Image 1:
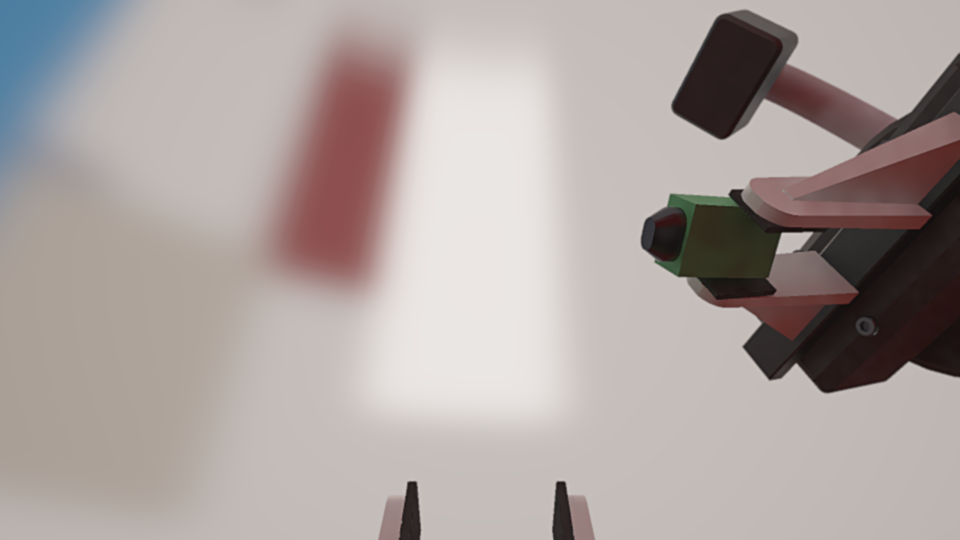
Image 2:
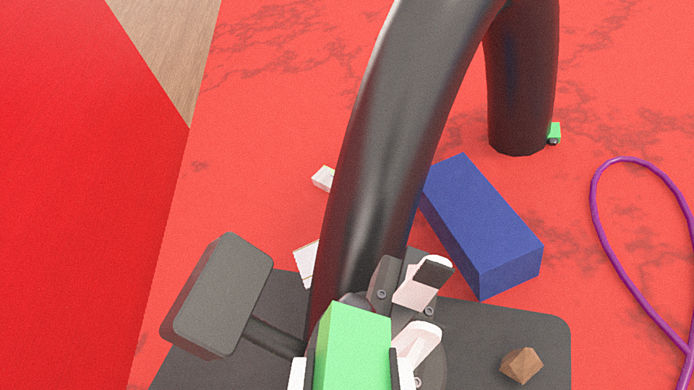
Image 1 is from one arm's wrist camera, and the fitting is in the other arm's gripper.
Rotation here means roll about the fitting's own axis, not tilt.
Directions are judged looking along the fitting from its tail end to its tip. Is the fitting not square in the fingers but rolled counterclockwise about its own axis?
no
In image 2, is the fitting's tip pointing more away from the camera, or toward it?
away
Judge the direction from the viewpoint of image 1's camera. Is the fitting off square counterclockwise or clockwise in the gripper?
counterclockwise
